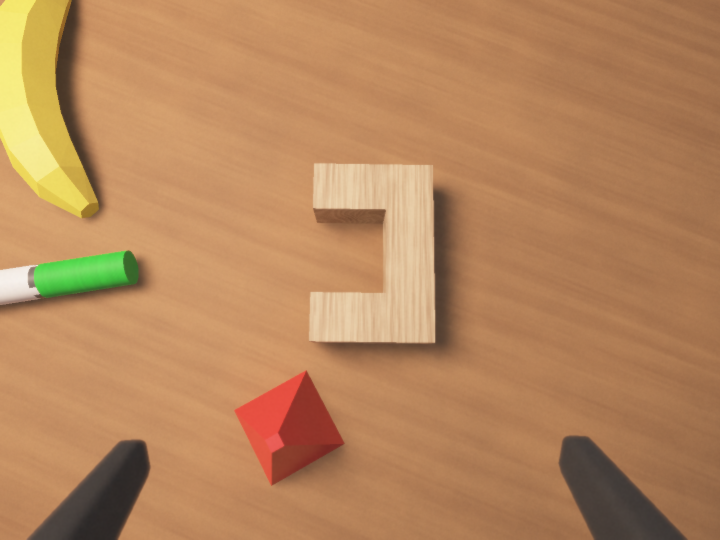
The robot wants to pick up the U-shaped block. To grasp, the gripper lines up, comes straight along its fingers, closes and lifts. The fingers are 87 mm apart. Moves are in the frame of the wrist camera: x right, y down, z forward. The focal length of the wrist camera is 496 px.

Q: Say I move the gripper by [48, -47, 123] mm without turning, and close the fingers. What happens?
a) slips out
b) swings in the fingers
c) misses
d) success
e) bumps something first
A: d
